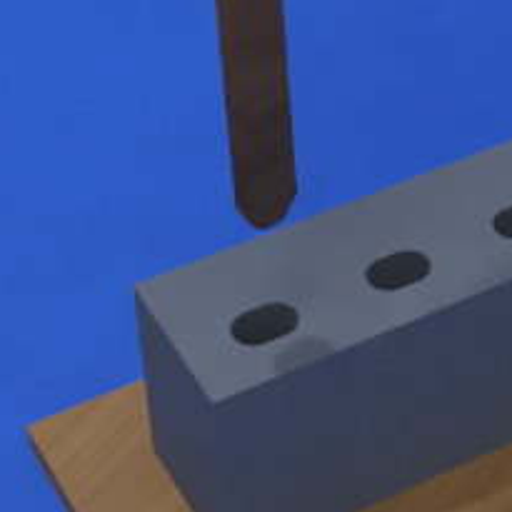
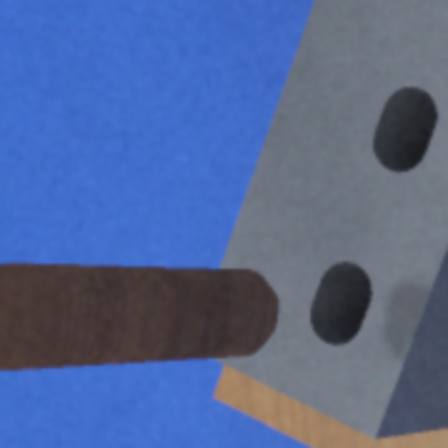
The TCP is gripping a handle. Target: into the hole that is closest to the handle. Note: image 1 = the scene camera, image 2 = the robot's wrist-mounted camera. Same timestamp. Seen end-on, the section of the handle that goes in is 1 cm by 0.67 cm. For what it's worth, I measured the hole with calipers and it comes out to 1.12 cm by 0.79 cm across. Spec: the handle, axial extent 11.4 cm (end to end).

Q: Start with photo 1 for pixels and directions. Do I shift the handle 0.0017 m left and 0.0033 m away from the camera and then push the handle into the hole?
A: No. Turn the handle 15° clockwise, as seen from its rear end. Then make that move, and push it straight in.

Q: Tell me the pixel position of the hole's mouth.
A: [264, 323]

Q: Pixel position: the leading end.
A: [267, 217]

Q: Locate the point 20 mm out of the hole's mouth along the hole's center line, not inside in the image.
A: [257, 230]

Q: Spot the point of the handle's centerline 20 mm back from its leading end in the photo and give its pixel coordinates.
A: [259, 115]

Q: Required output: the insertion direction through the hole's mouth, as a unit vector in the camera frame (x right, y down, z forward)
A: [-0.03, 0.80, 0.60]

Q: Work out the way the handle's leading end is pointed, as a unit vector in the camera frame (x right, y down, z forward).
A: [-0.02, 0.80, 0.60]

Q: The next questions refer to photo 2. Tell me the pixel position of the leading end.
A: [263, 312]

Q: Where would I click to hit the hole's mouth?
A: [340, 303]

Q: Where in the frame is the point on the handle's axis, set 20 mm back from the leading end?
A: [163, 314]

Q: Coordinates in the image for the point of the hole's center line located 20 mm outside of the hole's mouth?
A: [260, 302]

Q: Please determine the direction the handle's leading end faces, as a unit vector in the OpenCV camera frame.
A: [0.41, -0.02, 0.91]

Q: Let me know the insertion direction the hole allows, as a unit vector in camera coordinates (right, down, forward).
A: [0.41, -0.01, 0.91]

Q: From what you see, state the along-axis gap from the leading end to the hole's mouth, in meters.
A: 0.0254 m

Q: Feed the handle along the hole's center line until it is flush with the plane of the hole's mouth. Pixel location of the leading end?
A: [365, 312]

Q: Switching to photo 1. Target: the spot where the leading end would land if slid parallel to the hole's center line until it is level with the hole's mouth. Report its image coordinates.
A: [276, 337]
